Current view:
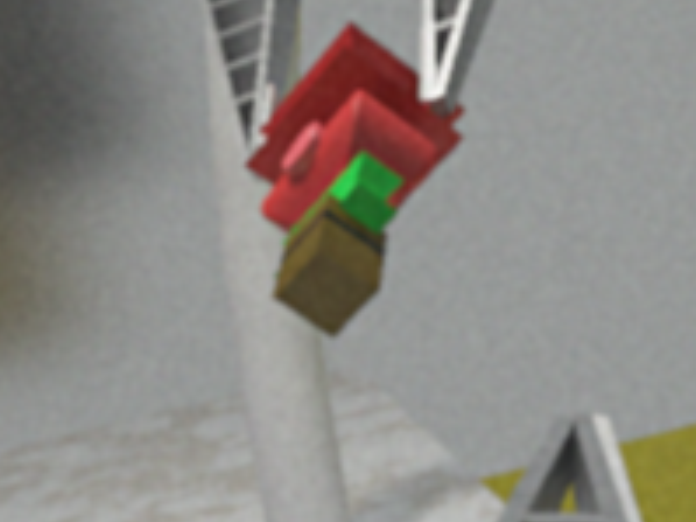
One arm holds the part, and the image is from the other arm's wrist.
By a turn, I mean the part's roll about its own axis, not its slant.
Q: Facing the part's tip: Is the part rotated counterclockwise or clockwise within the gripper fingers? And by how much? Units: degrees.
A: counterclockwise, 28 deg

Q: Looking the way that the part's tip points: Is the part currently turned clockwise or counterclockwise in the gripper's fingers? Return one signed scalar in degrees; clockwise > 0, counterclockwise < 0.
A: 28

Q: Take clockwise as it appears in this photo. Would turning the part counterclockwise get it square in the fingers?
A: no

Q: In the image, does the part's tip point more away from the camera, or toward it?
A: toward
